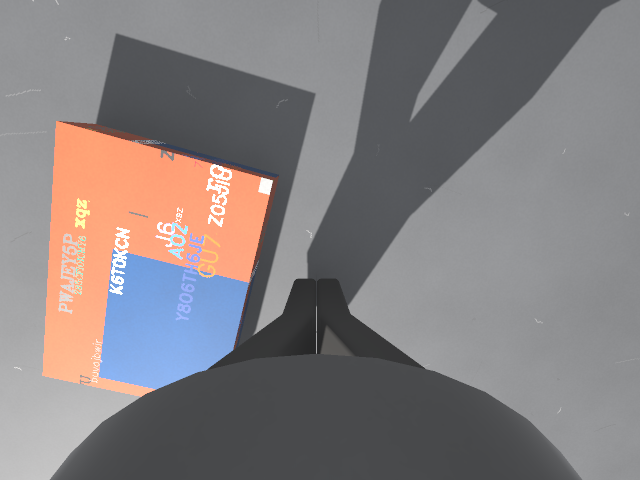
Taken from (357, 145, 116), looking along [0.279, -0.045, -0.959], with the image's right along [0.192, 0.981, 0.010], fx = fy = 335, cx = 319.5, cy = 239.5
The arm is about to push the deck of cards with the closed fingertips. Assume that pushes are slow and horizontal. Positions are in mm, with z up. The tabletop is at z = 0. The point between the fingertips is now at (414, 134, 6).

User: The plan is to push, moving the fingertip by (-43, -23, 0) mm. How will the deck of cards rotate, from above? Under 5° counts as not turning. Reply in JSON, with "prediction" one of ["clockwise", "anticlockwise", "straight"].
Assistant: {"prediction": "anticlockwise"}
